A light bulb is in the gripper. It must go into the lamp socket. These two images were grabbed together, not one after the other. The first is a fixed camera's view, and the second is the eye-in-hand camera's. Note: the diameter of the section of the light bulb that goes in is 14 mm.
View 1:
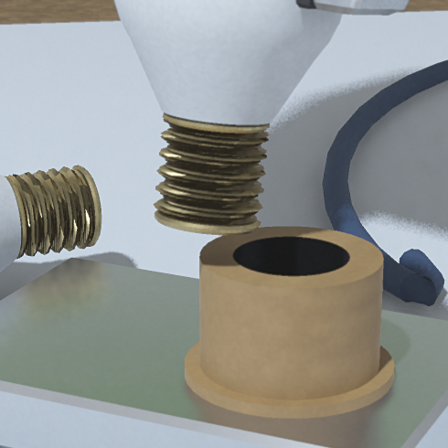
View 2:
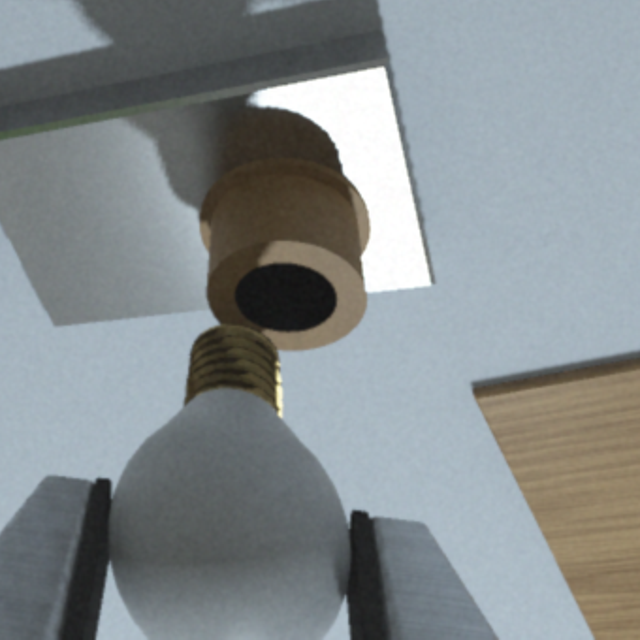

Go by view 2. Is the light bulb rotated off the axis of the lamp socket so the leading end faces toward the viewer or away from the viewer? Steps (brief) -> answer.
Leading end at [234, 356]
30 mm back along its center line: [227, 527]
If it were straight, that would be at [227, 550]
The difference has a component of 20.2 px toward the viewer
At about 4.42 px/mm, that's 20.2 / 4.42 = 4.6 mm
Its tail end leans asin(4.6 / 30) = 9° that way, so its leading end points away from the viewer
Answer: away

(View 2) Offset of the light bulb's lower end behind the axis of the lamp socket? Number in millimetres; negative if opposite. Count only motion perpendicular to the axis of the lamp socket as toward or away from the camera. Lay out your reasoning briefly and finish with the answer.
View 2: leading end at [234, 356], lamp socket at [285, 298]
View 1: leading end at [206, 223], lamp socket at [291, 255]
Let g be the gap along the axis, d the offset away from view 2's camera, and s the offset to the right in view 2
s ≈ -7.6 mm
In view 2 it looks 8.9 mm out along the axis: 0.74 g + 0.68 d + 0.02 s = 8.9
In view 1 it looks 3.9 mm out along the axis: 0.94 g - 0.27 d - 0.2 s = 3.9
Solving: g = 4.8 mm, d = 8.0 mm
Answer: 8.0

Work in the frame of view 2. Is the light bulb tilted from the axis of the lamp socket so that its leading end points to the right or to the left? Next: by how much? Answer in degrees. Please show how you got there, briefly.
Leading end at [234, 356]
30 mm back along its center line: [227, 527]
If it were straight, that would be at [227, 550]
The difference has a component of 0.2 px to the left
At about 8.15 px/mm, that's 0.2 / 8.15 = 0.0 mm
Its tail end leans asin(0.0 / 30) = 0° that way
Answer: 0°
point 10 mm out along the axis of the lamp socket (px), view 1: [292, 181]
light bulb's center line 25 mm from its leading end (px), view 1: [225, 27]
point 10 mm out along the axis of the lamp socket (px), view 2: [286, 351]
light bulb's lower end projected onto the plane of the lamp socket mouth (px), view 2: [235, 331]
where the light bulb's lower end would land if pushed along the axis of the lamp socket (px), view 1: [206, 259]
